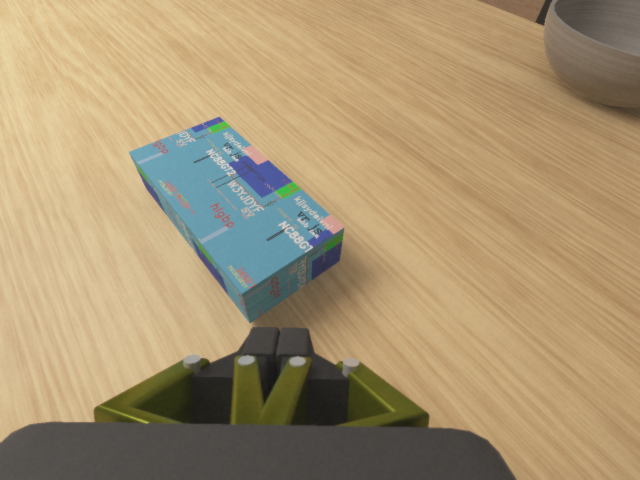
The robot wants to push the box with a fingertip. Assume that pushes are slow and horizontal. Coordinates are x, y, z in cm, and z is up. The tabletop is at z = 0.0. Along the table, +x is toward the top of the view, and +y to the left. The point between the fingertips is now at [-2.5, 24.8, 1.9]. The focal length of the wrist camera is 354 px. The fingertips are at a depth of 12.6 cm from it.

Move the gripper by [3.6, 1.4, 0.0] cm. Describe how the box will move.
It slides along with almost no turn.

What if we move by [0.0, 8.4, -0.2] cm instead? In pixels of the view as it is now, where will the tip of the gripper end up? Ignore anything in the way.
[40, 356]

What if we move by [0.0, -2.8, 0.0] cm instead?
[359, 358]

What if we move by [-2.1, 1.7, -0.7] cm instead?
[224, 426]

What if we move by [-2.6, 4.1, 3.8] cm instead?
[78, 411]

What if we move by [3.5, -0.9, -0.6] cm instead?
[306, 280]

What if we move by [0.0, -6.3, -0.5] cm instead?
[449, 364]
